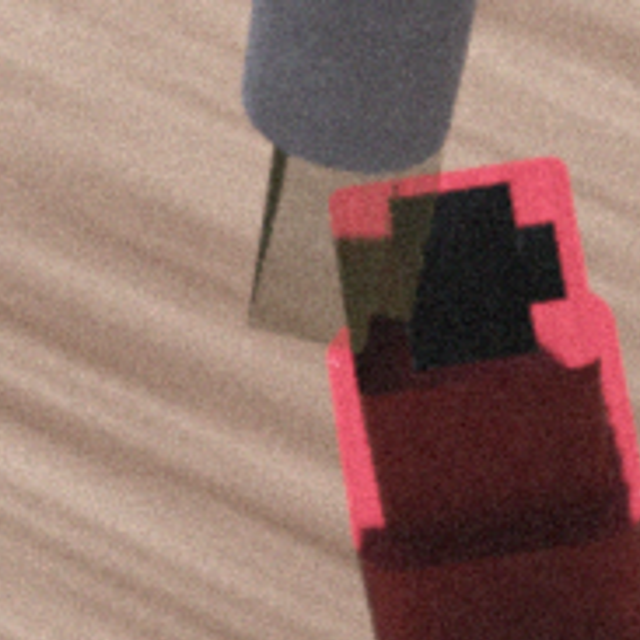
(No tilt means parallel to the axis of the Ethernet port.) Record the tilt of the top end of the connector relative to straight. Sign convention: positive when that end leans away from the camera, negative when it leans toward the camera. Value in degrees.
8°
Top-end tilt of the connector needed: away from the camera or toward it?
The top end needs tilting 8° toward the camera.
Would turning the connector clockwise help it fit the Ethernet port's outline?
No.
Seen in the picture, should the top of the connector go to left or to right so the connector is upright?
left
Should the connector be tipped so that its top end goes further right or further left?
left
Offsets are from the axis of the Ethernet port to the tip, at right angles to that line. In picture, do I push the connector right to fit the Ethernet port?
Yes
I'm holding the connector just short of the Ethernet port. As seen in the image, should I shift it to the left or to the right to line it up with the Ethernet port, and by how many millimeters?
To the right, 8 mm
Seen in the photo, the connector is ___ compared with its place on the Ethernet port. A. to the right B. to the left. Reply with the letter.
B
